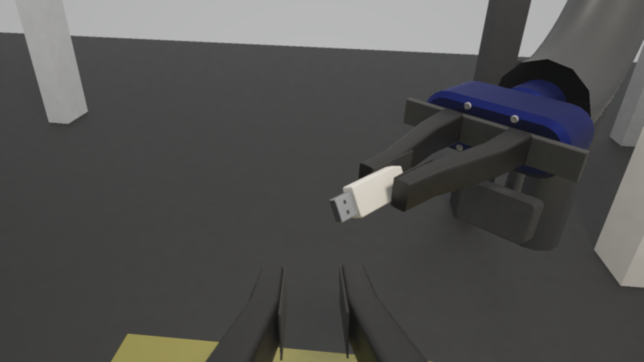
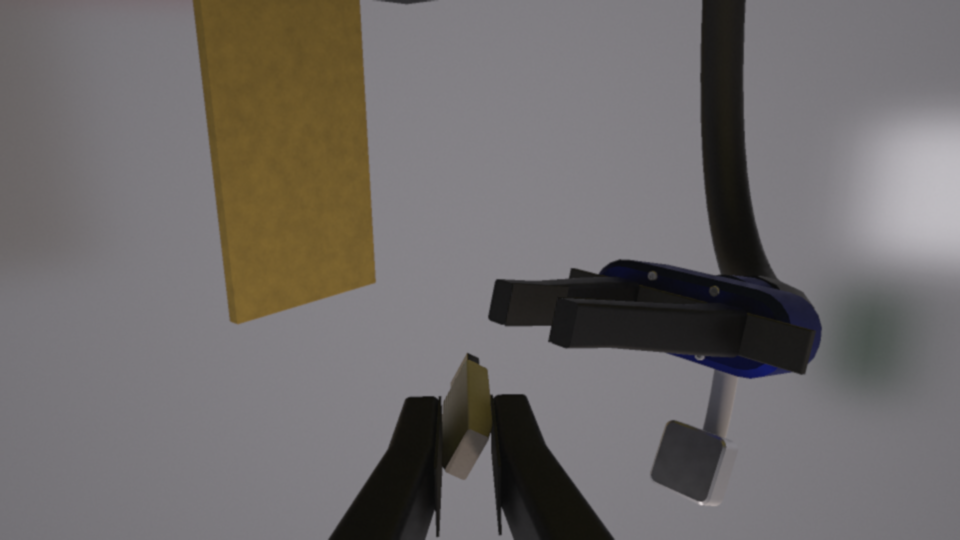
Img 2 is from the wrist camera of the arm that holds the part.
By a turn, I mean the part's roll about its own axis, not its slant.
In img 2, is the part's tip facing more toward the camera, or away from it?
away
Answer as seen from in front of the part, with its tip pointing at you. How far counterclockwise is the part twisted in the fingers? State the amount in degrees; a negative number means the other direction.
28
